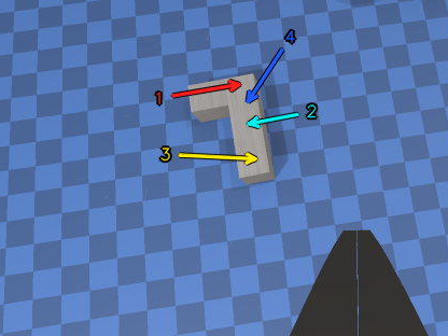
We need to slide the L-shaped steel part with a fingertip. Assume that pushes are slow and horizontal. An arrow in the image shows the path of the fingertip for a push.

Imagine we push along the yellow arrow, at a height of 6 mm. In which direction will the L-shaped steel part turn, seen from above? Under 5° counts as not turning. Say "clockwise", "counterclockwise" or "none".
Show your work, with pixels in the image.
The push goes from (180, 155) to (255, 158).
In the image, it goes mostly right.
The center of mass is at (240, 121).
The push's line passes below the center of mass.
Pushing right, below the center of mass, turns it counterclockwise.
Answer: counterclockwise
